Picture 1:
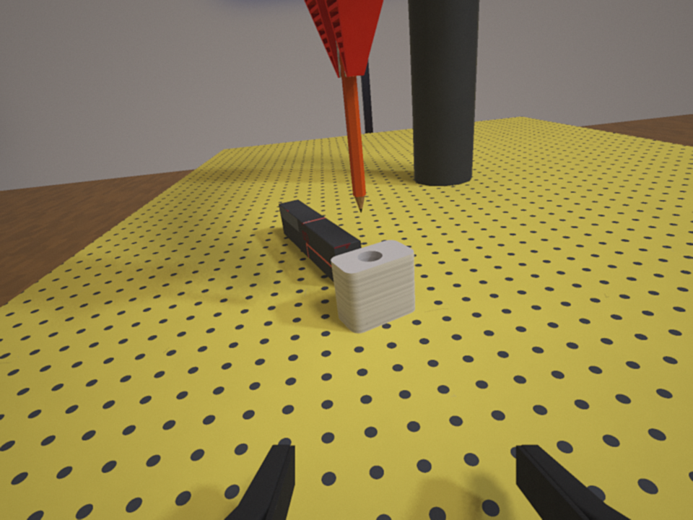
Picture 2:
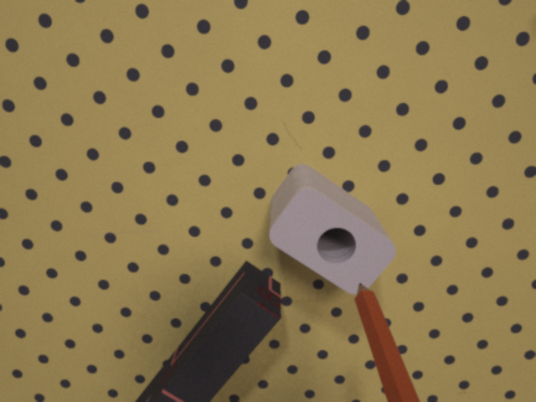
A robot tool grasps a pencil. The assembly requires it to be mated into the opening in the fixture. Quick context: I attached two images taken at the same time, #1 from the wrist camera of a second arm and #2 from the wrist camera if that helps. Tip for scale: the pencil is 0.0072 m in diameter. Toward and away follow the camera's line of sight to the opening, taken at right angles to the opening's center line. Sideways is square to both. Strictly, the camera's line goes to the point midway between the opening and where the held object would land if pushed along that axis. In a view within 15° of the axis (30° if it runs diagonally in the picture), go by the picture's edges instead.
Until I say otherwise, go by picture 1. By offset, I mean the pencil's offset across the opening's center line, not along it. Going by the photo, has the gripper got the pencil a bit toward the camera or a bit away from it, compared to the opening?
A bit toward the camera, 3.1 mm.

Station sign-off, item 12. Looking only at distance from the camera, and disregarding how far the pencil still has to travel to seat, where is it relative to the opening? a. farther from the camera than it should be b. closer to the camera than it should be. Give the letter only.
b
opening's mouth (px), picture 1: (369, 256)
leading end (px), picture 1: (361, 212)
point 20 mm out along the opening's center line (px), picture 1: (367, 224)
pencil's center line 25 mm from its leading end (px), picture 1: (357, 166)
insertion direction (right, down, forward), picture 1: [0.09, 0.89, 0.44]
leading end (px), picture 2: (360, 284)
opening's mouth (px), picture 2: (336, 245)
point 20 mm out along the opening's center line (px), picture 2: (343, 269)
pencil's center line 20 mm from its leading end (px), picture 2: (372, 318)
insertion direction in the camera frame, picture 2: [0.02, -0.30, 0.95]
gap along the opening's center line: 28.4 mm
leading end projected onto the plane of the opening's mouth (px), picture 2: (347, 248)
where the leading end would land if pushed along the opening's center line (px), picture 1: (365, 258)

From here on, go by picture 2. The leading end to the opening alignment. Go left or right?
left

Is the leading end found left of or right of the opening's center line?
right
